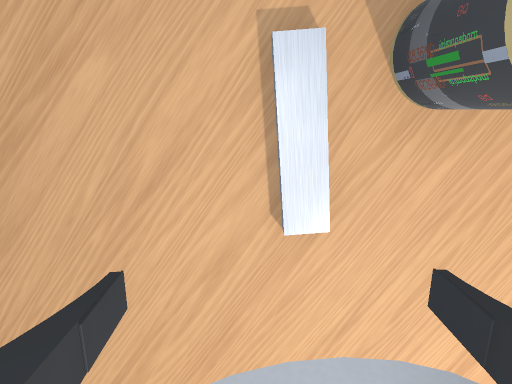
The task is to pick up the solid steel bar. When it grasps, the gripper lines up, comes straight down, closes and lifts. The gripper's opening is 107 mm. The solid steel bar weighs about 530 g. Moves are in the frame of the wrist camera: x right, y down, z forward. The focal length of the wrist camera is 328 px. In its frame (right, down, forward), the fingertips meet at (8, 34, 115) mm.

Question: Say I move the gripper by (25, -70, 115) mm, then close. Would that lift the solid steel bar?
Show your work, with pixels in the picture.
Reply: Open fingertips: (226, 140) and (378, 140)
Their height above the table: 8 mm
Way in: clear.
The fingers overlap it by 7 mm from their tips.
Width at the pads: 34 mm
Once gripped, the pads press on it about 5° from head-on.
Weight: about 530 g
Center of mass: (301, 138), 1 mm horizontally from the middle of where it's gripped
The pads can hold that.
Answer: Yes

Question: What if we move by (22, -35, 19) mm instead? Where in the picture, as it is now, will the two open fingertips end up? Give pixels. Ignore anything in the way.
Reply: (198, 190) and (459, 189)

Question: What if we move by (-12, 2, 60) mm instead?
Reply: (147, 260) and (347, 259)

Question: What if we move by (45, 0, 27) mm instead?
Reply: (254, 271) and (500, 269)

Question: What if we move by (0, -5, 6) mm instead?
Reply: (132, 270) and (421, 269)

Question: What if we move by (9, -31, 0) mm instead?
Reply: (150, 200) and (454, 199)

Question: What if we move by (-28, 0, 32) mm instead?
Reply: (91, 268) and (329, 266)

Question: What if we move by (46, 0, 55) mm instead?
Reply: (256, 258) and (461, 256)
